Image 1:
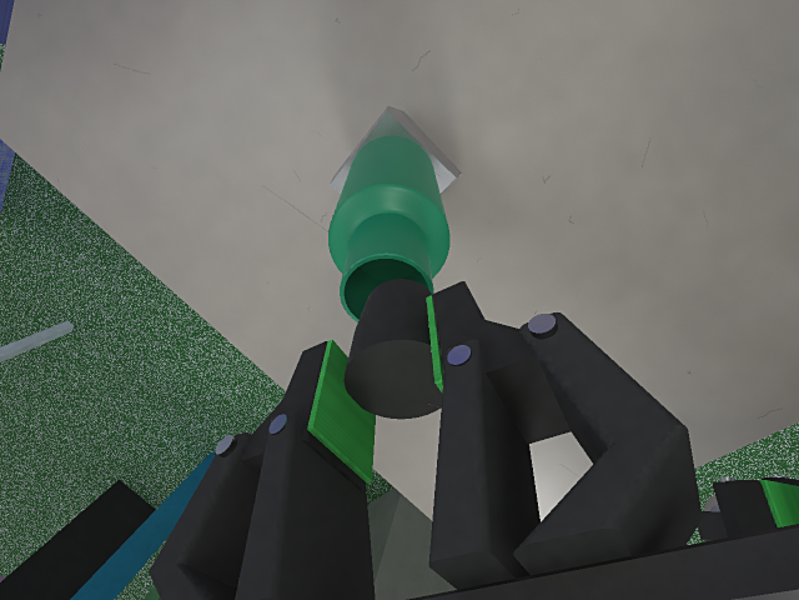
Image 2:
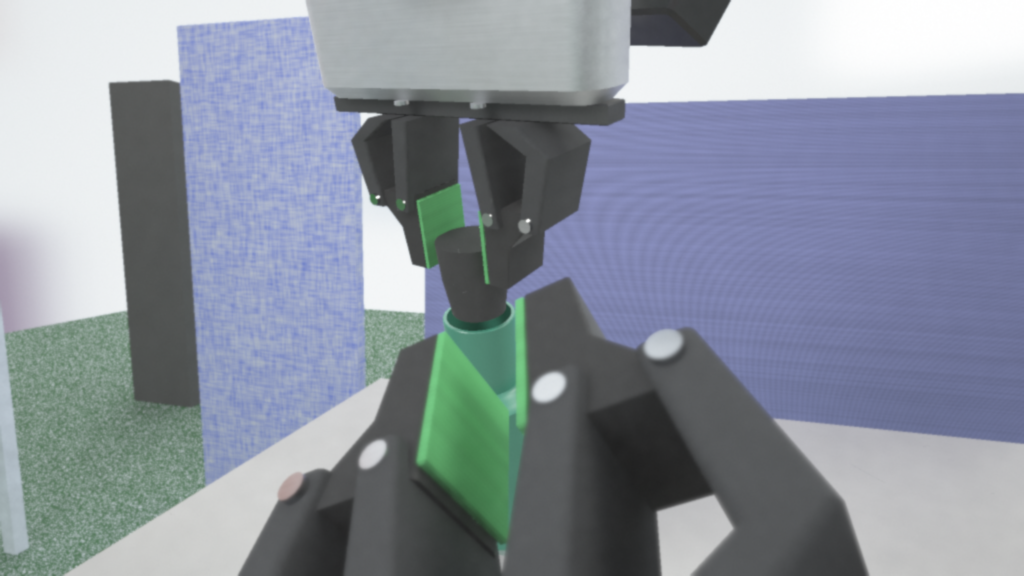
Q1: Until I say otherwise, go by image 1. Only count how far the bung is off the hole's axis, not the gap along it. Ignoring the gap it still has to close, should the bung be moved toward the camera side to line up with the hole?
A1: Yes
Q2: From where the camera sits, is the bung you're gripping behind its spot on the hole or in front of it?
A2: Behind
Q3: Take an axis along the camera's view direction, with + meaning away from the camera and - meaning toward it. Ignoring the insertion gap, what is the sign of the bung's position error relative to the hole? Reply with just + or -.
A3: +
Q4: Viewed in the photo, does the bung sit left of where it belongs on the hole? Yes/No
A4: No
